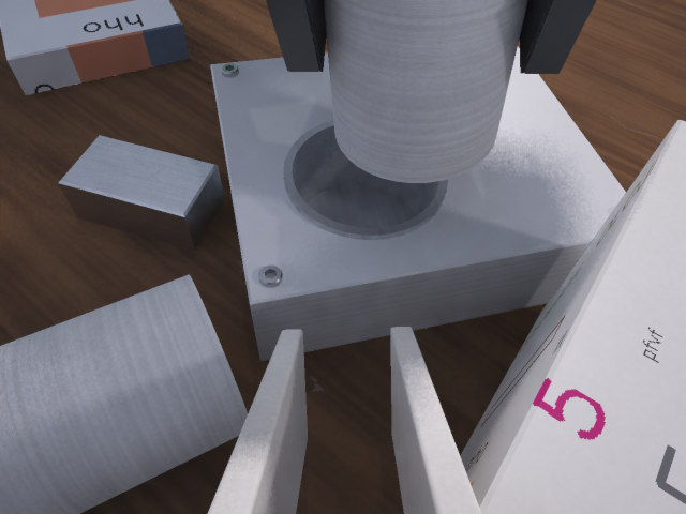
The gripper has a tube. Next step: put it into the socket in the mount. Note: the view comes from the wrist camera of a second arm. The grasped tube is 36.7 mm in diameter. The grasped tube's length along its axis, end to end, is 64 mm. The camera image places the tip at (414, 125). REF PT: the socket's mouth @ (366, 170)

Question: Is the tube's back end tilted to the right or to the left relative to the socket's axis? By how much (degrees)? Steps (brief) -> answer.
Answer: Tip at (414, 125)
20 mm back along its center line: (420, 45)
If it were straight, that would be at (430, 46)
The difference has a component of 10.4 px to the left
At about 5.08 px/mm, that's 10.4 / 5.08 = 2.0 mm
Its back end leans asin(2.0 / 20) = 6° that way, so its tip points to the right
Answer: Left, 6°
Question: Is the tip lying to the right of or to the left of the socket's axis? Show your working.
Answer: Tip at (414, 125), socket at (366, 170)
Gap along the axis ≈ 16.3 mm
Pushed straight in, it lands at (404, 175)
Its miss has a component of 38.9 px to the right
Scale that way ≈ 3.94 px/mm
Offset = 38.9 / 3.94 = 9.9 mm
Answer: Right
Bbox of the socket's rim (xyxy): [292, 121, 439, 227]
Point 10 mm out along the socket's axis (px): (369, 140)
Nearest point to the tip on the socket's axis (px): (371, 119)
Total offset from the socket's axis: 9.9 mm
